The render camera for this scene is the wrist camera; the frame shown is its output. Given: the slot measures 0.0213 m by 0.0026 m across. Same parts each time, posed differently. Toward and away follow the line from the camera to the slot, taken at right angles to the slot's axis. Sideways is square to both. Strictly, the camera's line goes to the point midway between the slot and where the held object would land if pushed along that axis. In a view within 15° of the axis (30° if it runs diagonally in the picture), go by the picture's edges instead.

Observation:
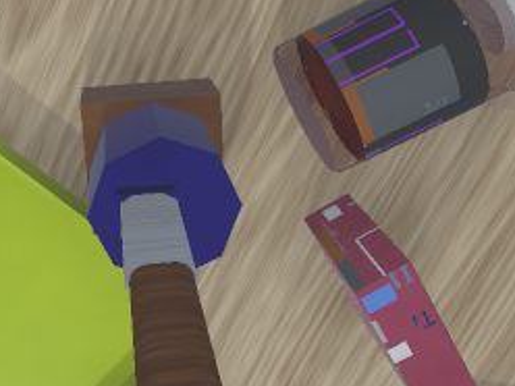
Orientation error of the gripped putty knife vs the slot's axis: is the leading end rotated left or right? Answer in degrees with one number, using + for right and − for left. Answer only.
0

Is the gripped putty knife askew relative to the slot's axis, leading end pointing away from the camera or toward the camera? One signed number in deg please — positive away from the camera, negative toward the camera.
0
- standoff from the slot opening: 5 mm

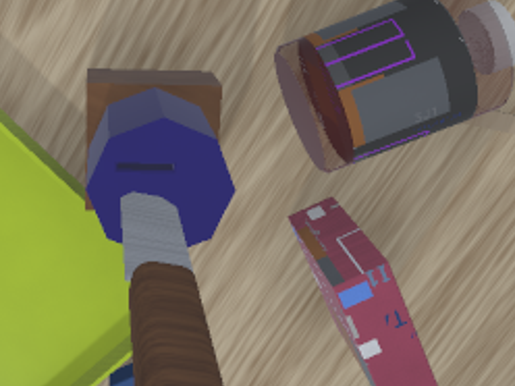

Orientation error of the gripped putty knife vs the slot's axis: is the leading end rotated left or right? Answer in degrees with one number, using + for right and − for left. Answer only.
0

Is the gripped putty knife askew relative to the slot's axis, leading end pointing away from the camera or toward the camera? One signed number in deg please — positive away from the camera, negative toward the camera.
0
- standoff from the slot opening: 17 mm

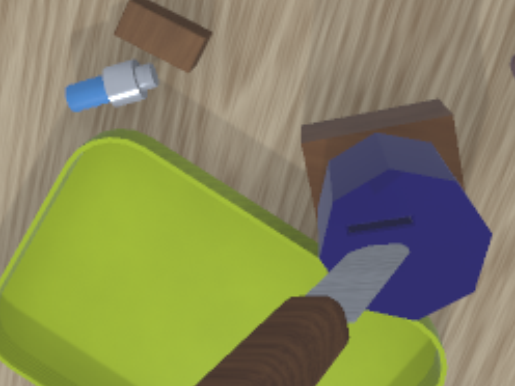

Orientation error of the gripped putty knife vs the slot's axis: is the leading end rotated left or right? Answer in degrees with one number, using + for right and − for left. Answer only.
19

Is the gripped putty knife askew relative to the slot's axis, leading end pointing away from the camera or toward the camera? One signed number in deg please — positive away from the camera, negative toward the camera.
9
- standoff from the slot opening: 10 mm

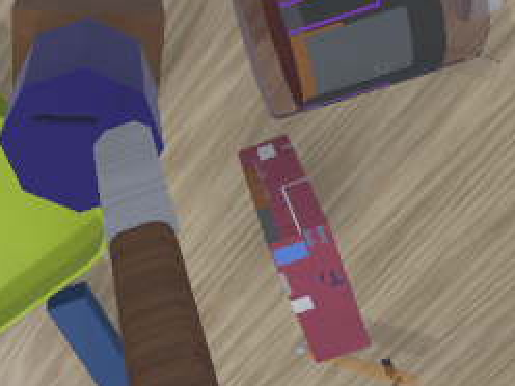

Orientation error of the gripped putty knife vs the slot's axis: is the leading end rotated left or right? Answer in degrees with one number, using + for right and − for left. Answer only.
-5
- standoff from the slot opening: 4 mm

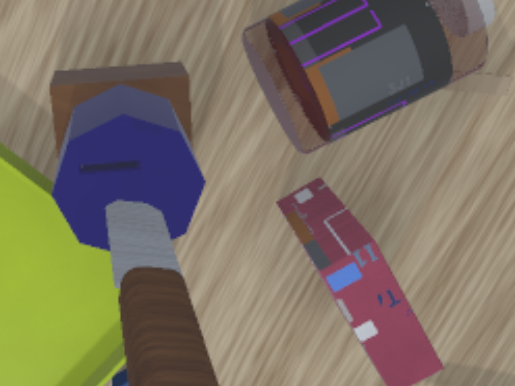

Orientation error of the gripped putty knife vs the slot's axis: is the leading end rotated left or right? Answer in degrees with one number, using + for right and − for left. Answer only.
-2

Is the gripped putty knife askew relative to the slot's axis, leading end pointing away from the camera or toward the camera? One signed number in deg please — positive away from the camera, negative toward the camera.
1
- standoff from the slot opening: 12 mm

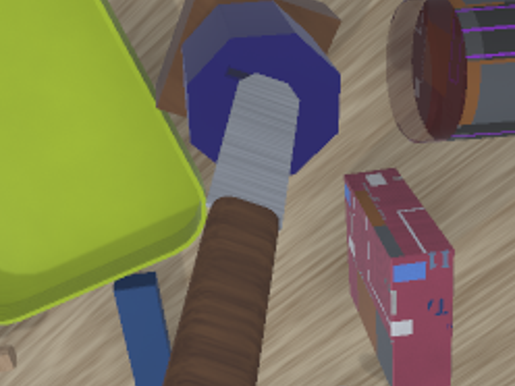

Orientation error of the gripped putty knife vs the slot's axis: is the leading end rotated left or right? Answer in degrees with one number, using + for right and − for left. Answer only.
18

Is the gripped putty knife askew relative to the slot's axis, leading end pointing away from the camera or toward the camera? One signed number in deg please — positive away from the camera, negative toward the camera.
-7
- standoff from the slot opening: 18 mm

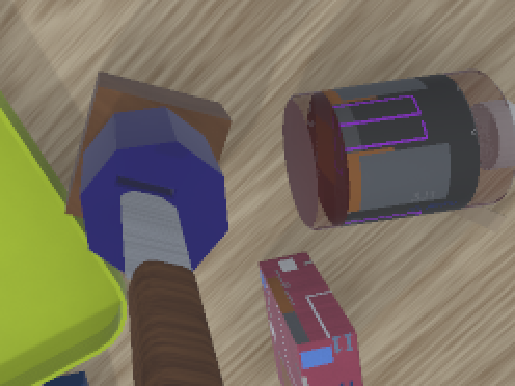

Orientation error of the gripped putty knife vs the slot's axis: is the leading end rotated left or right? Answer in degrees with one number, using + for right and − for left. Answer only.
0

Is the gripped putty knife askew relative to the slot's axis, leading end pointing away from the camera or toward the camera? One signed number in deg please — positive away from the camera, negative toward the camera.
0
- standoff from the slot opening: 8 mm

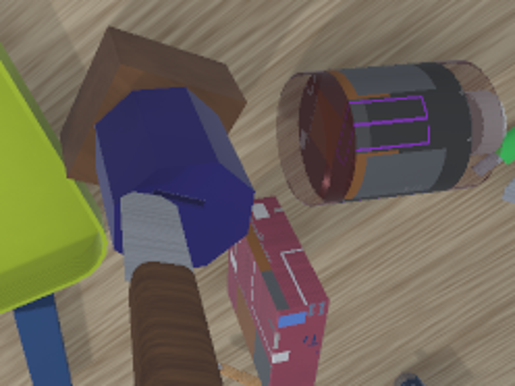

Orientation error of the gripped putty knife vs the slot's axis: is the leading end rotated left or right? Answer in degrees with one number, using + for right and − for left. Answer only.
2

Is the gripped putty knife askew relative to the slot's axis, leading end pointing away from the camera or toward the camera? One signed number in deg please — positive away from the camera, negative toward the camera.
21
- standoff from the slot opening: 2 mm
